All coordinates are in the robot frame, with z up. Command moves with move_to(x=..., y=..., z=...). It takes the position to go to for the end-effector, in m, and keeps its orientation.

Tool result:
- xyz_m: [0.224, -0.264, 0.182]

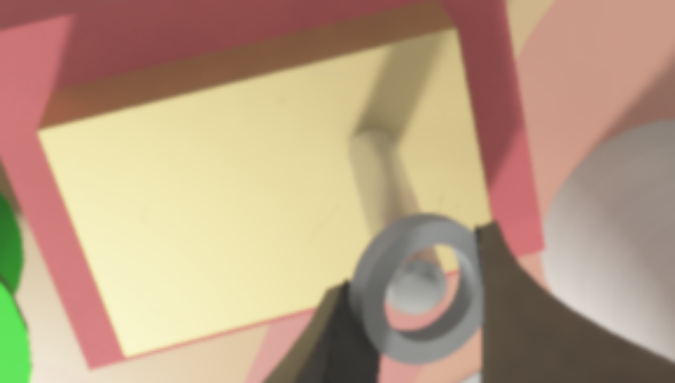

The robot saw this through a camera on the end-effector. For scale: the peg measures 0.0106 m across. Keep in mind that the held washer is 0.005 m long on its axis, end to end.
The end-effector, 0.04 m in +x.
move_to(x=0.264, y=-0.264, z=0.182)
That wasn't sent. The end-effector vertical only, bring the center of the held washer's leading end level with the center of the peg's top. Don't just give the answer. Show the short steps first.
Now at [0.224, -0.264, 0.182]
Move by [0.000, 0.000, -0.005]
x: 0.224 + 0.000 = 0.224
y: -0.264 + 0.000 = -0.264
z: 0.182 - 0.005 = 0.177
Answer: move_to(x=0.224, y=-0.264, z=0.177)
